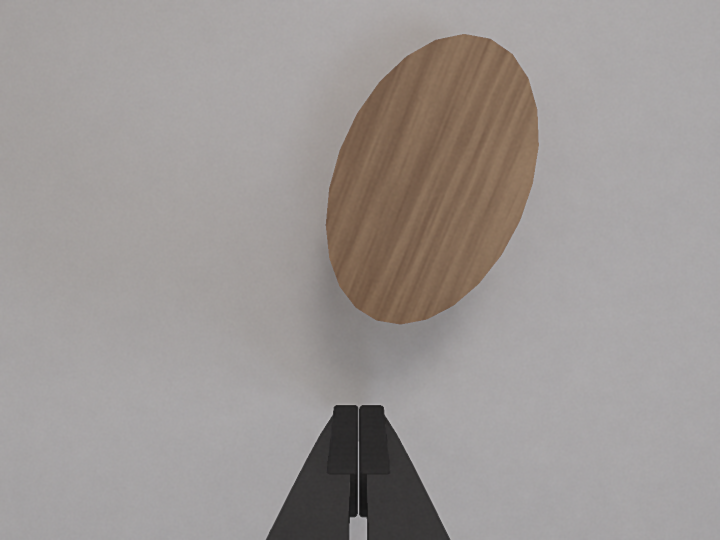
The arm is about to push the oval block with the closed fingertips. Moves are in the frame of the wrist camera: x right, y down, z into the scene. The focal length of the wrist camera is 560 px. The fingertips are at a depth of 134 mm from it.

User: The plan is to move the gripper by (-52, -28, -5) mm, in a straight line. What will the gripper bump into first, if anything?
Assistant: Nothing

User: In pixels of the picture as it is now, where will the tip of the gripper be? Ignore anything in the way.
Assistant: (133, 306)

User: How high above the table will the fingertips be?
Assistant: 13 mm

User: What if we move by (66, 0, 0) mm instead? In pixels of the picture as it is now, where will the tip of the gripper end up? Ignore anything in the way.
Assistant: (636, 423)

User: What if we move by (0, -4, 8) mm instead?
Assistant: (358, 399)
